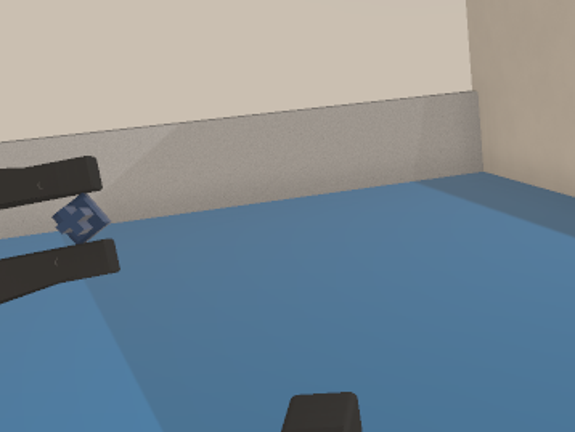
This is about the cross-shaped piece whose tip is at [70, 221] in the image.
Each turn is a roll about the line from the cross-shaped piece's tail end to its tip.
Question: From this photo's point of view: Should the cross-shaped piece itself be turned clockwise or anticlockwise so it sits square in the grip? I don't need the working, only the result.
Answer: Clockwise
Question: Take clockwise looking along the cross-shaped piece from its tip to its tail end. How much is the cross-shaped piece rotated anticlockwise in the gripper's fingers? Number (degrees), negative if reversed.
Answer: +29
